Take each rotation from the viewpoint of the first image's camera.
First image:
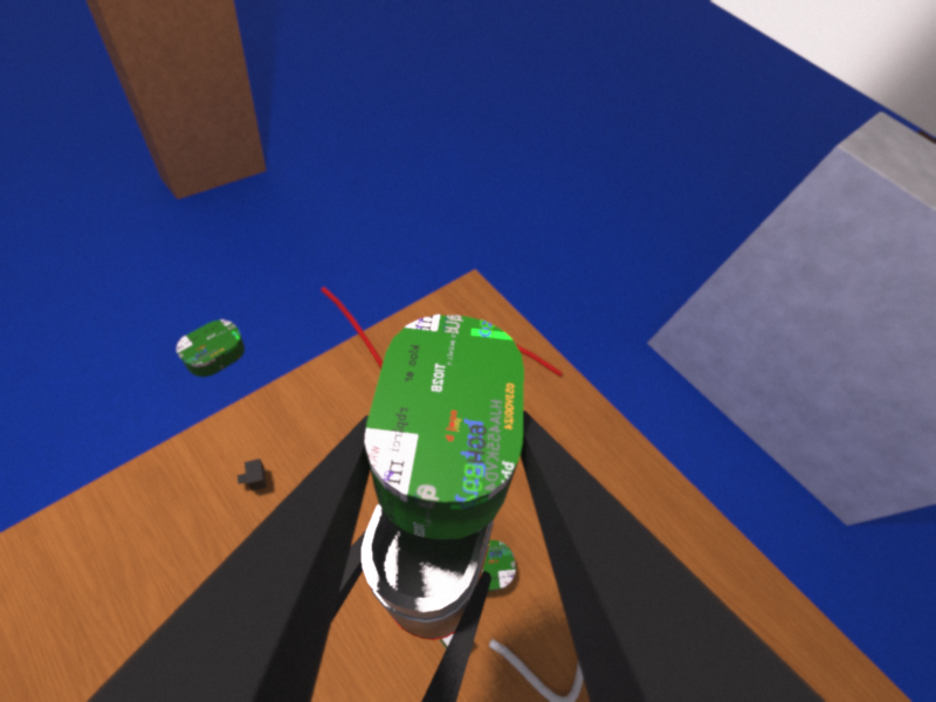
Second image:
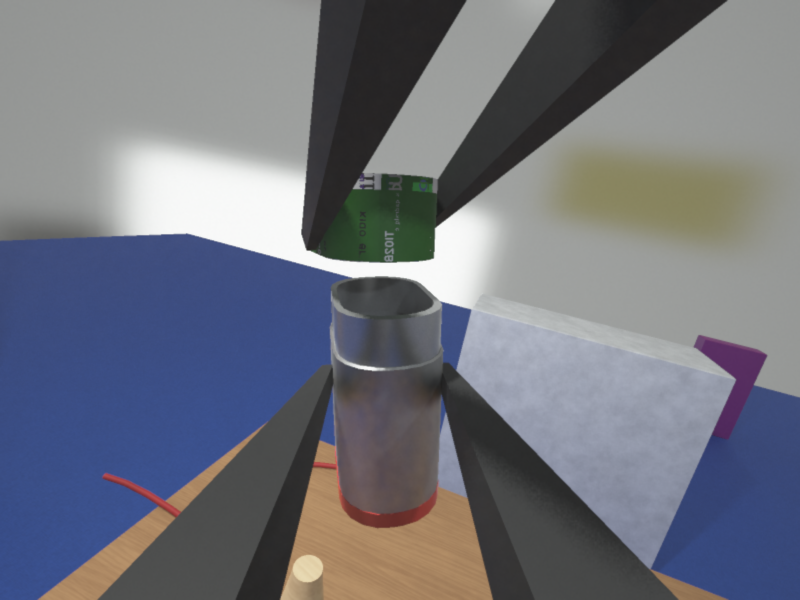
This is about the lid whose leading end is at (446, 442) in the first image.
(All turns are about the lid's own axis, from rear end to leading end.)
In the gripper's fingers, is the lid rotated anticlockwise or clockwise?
Clockwise

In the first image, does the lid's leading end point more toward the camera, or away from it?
Away
